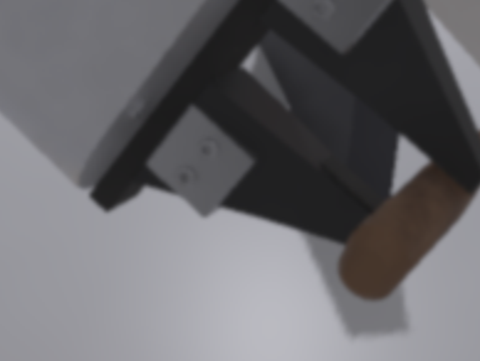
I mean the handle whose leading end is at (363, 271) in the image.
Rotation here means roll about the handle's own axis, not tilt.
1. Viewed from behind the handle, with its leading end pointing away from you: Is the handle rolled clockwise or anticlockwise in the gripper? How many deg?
14° clockwise

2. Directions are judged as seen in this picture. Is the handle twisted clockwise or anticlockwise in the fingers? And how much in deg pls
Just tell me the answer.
14° anticlockwise
